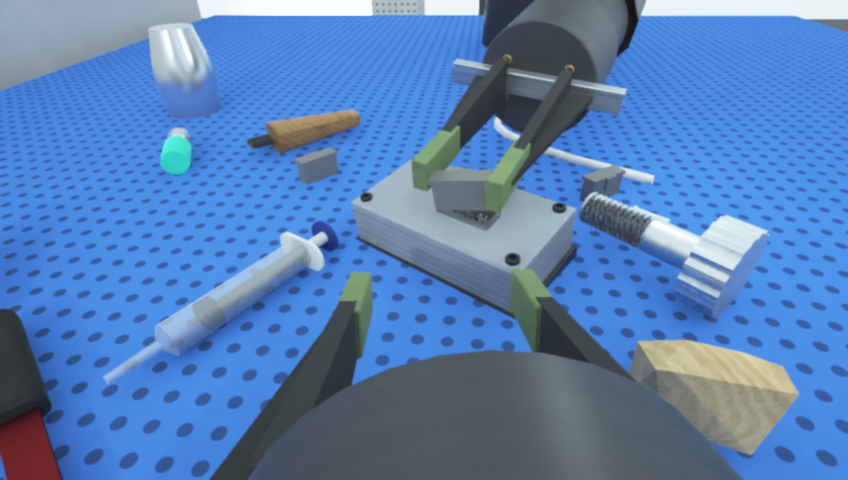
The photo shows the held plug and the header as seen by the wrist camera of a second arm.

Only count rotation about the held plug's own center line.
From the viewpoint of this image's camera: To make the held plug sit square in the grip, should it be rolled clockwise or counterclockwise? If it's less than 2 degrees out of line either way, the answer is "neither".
clockwise
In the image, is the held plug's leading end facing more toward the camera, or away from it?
away
